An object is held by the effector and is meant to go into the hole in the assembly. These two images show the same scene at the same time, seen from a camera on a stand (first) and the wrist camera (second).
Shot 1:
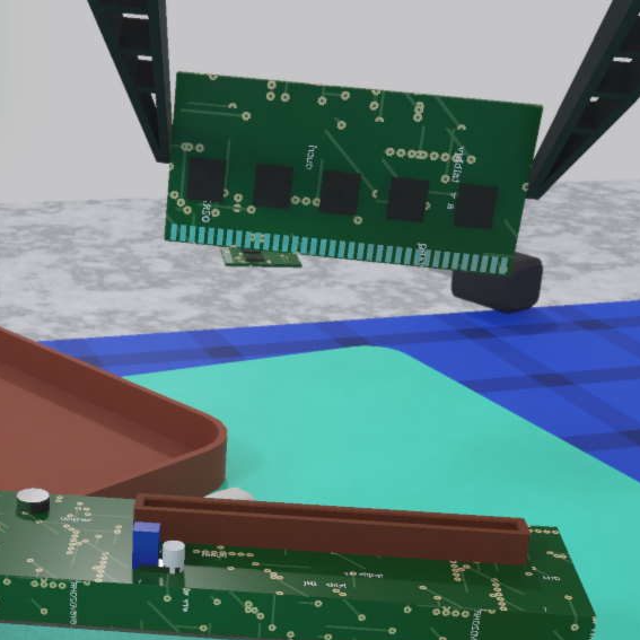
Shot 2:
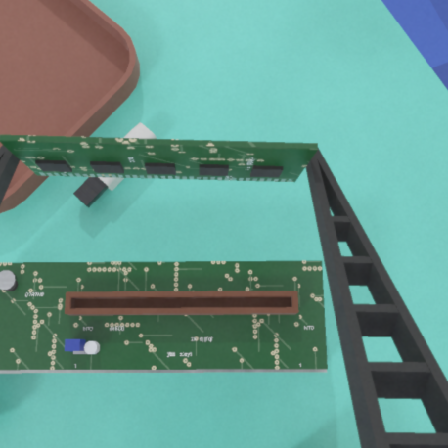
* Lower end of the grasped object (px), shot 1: (335, 257)
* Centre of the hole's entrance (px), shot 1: (329, 513)
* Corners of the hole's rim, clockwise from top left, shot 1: (145, 497), (516, 521), (519, 529), (143, 505)
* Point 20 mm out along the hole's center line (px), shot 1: (337, 423)
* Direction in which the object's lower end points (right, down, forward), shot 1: [-0.07, 0.90, 0.43]
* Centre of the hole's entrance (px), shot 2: (181, 302)
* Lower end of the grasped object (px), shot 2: (167, 176)
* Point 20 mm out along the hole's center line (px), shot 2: (176, 297)
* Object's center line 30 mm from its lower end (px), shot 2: (160, 148)
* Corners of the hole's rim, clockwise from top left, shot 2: (71, 297), (292, 296), (292, 307), (70, 308)
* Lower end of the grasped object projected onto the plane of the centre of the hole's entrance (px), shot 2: (179, 211)
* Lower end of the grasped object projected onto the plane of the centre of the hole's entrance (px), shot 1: (319, 450)
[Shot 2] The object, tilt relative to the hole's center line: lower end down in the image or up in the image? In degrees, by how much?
Up, 3.1°
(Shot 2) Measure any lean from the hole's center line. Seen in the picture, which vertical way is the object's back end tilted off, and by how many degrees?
Down, 3.1°
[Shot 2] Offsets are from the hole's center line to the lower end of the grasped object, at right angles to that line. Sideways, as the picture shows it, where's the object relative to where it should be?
Too far left
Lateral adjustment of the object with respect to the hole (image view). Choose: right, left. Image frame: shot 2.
Right
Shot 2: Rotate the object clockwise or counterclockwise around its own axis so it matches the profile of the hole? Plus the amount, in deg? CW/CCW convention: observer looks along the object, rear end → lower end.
Counterclockwise, 1.3°
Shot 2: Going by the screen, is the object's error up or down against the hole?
The error is up on the screen.
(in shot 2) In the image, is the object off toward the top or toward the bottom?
Top
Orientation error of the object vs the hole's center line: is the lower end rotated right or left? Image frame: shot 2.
Left
